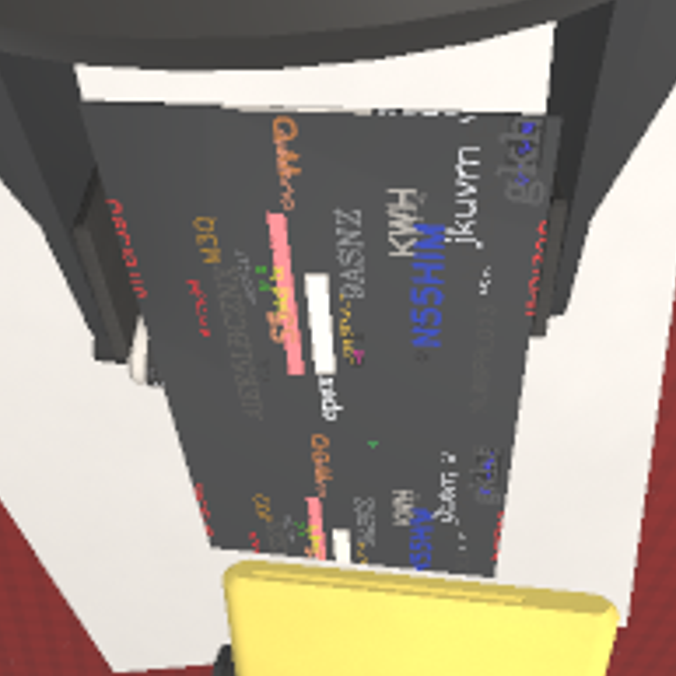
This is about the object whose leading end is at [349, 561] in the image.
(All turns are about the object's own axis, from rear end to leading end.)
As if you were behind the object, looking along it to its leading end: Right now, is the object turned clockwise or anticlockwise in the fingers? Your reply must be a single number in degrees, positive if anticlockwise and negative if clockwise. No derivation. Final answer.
-10
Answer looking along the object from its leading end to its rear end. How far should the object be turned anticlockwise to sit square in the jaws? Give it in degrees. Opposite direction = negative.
-10
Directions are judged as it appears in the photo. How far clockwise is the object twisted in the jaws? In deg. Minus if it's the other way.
+10
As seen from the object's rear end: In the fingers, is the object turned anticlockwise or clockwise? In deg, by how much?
clockwise, 10°
